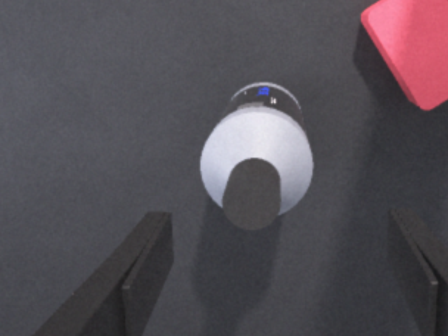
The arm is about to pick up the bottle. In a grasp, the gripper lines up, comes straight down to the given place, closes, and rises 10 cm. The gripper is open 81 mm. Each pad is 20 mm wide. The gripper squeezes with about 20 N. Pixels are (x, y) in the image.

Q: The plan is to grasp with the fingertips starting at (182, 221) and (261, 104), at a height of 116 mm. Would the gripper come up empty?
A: Yes
